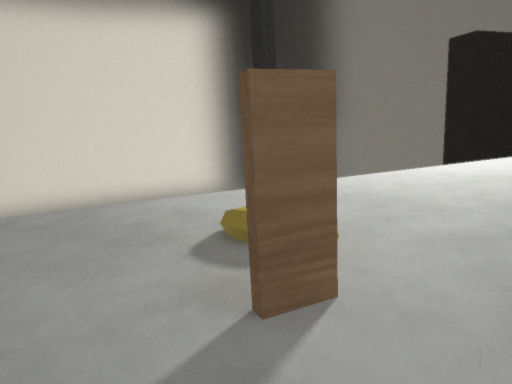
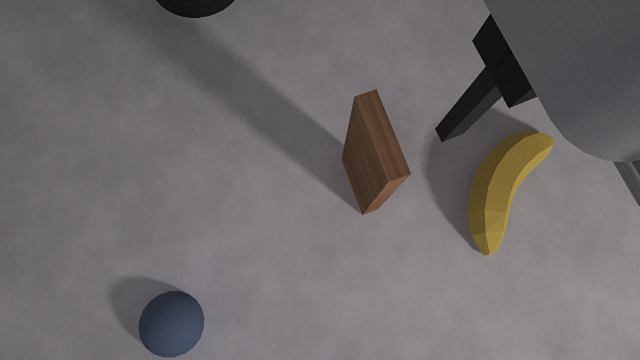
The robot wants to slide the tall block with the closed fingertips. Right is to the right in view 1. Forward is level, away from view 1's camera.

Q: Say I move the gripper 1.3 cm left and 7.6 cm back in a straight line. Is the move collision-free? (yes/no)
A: no
